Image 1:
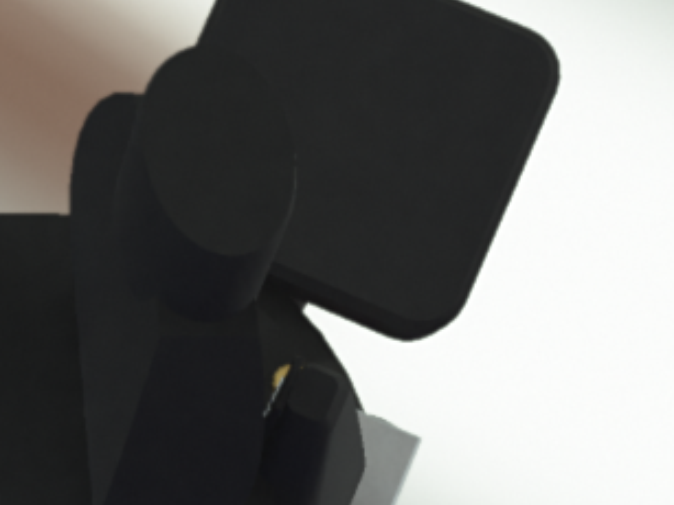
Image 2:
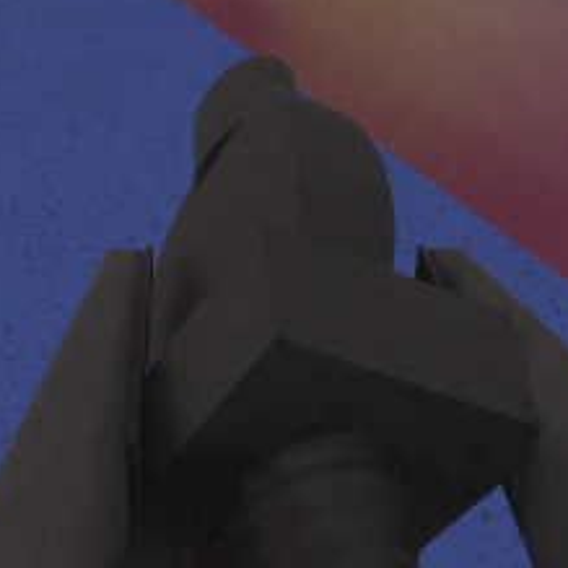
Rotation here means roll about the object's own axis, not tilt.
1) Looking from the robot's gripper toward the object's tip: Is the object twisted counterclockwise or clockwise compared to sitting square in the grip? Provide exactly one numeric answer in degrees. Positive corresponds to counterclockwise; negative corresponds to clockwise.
-27
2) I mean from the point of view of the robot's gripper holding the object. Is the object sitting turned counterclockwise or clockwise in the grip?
clockwise
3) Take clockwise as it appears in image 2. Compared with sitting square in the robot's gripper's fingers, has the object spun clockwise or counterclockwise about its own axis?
clockwise
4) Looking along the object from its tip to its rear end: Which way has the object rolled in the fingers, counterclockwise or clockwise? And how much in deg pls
counterclockwise, 27°
